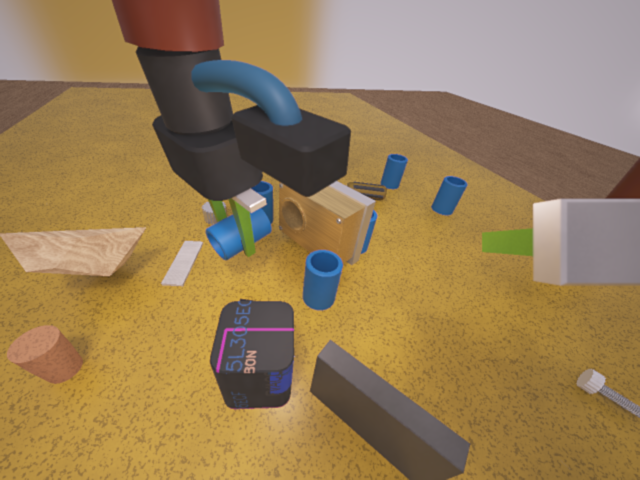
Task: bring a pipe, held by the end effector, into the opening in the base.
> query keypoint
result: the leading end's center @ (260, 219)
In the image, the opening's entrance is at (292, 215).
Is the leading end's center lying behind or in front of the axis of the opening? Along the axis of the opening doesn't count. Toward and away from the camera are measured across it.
In front
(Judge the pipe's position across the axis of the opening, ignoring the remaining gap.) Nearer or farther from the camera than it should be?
nearer
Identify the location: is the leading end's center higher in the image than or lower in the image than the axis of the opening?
Higher
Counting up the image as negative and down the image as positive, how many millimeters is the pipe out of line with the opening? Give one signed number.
-11.3 mm
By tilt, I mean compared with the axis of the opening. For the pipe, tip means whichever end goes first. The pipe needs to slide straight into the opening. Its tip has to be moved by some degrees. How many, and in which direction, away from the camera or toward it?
5 degrees, away from the camera.
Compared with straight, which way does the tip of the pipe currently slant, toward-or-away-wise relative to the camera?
Toward the camera
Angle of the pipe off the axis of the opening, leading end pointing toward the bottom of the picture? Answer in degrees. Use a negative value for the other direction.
-6
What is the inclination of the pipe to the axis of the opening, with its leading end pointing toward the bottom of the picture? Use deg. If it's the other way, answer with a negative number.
-6
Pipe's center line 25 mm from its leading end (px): (240, 230)
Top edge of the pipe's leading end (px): (251, 204)
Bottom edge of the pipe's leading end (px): (269, 233)
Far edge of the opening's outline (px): (284, 219)
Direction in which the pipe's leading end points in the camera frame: [0.71, -0.51, 0.48]
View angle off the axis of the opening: 56°
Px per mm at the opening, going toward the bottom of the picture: 0.9
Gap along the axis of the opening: 42.4 mm
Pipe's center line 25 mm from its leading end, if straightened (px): (240, 228)
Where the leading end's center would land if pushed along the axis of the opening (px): (290, 205)
